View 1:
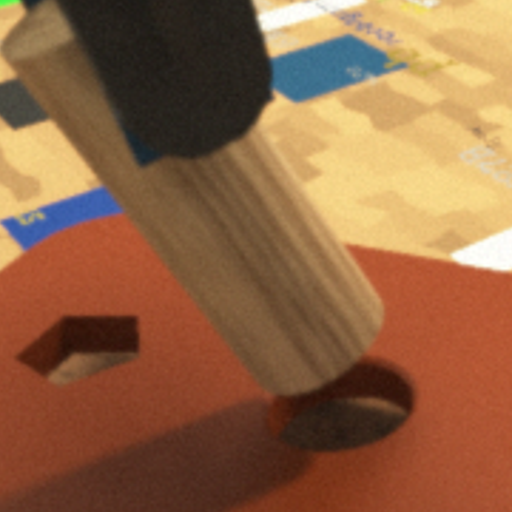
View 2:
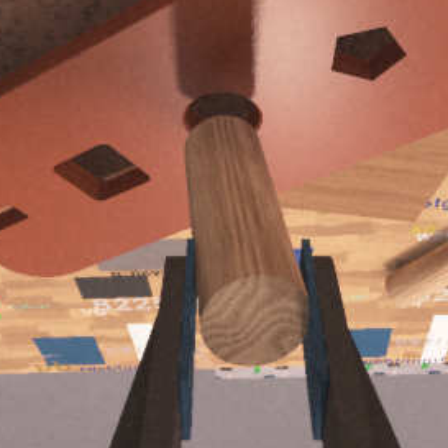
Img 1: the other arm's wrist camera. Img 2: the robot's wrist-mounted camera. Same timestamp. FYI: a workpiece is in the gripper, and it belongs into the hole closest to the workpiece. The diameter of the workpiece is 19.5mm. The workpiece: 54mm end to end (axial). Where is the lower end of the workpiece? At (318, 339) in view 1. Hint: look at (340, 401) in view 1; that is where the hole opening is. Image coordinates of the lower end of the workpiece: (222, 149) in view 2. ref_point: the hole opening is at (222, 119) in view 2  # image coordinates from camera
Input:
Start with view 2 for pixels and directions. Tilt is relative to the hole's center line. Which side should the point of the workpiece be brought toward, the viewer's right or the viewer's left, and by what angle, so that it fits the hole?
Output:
The viewer's right, 6.4°
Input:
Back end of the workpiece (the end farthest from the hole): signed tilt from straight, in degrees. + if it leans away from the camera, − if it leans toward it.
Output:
-21.6°
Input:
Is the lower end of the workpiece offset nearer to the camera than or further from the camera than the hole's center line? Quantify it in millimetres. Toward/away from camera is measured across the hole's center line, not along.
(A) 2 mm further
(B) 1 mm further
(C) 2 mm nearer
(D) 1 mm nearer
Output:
C
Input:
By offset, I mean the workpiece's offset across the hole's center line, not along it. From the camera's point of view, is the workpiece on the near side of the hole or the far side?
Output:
The near side.
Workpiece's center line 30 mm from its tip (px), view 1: (195, 169)
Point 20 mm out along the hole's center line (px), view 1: (322, 278)
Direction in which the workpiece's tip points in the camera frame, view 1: [0.40, 0.73, 0.56]
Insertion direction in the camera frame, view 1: [0.04, 0.86, 0.50]
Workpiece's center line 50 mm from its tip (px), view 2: (252, 303)
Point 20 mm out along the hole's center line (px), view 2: (222, 184)
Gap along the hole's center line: 11 mm
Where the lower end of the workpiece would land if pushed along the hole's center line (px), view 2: (222, 115)
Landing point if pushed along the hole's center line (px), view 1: (328, 406)
